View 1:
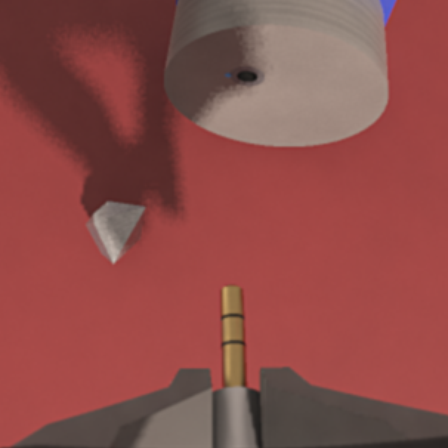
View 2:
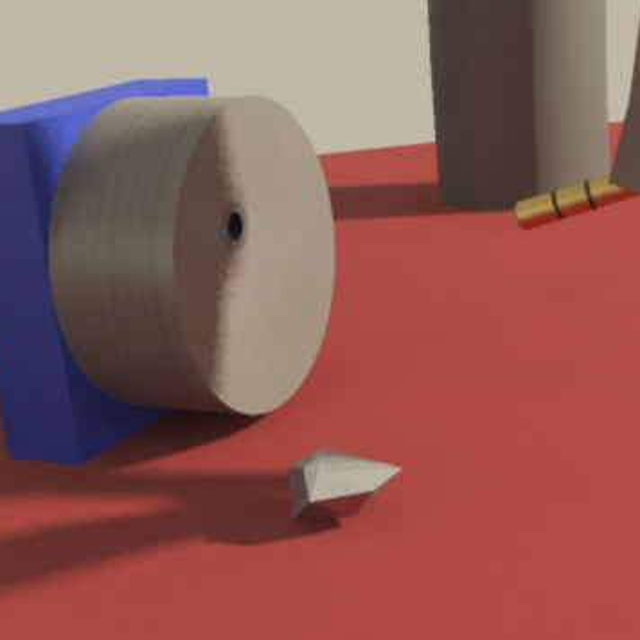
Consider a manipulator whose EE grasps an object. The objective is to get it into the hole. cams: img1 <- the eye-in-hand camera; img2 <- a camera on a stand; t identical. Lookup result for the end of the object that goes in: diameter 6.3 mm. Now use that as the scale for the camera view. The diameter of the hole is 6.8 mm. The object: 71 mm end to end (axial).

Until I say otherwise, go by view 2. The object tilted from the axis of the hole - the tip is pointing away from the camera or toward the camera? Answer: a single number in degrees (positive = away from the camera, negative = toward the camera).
-3
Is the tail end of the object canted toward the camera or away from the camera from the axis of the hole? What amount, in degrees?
away, 3 degrees
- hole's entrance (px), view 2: (235,226)
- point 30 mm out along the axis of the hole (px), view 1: (239,159)
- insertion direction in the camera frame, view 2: [-0.94, -0.07, 0.35]
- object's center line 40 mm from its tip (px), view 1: (236,433)
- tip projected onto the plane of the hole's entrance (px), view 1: (252,72)
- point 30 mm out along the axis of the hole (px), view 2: (351,228)
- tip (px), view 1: (231,288)
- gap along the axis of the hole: 69.7 mm
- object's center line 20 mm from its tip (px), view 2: (605,190)
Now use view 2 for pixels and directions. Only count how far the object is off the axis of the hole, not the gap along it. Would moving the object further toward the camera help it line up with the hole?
Yes
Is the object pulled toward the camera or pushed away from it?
pushed
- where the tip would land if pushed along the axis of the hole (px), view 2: (237,213)
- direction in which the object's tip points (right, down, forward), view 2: [-0.92, 0.24, 0.32]
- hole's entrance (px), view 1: (247,76)
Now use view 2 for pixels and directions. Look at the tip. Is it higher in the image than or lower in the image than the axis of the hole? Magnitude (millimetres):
higher, 3.0 mm
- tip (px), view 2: (518,217)
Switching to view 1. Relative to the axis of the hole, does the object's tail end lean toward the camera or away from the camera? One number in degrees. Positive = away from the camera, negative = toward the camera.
-16
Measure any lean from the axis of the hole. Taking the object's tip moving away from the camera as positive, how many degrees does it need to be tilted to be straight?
-16°
